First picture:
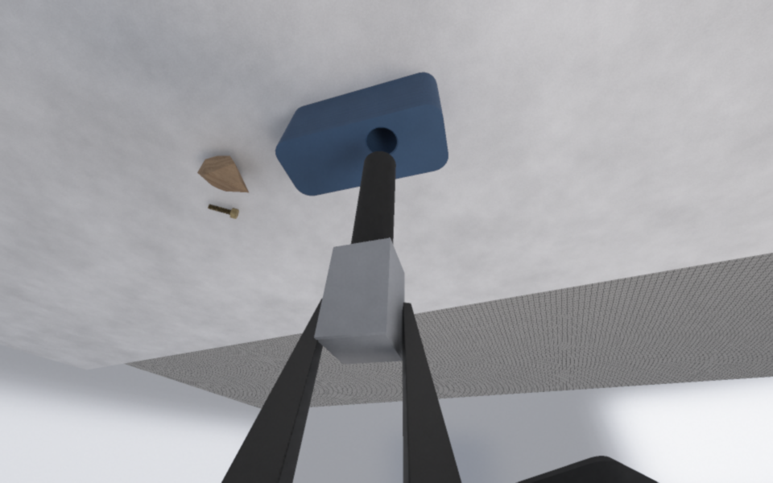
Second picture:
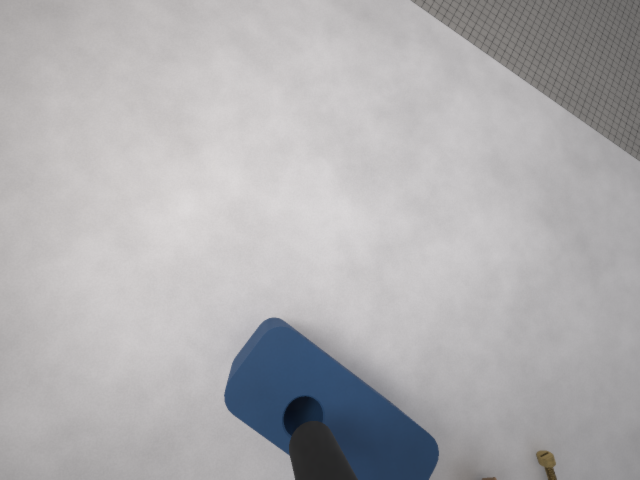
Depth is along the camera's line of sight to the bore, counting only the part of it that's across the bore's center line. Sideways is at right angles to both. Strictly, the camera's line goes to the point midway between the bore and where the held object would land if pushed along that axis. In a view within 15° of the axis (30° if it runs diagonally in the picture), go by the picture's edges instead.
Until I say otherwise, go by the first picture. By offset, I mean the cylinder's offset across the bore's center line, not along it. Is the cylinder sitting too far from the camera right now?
No
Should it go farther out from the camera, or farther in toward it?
Farther out from the camera, 0.9 mm.
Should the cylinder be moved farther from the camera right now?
Yes
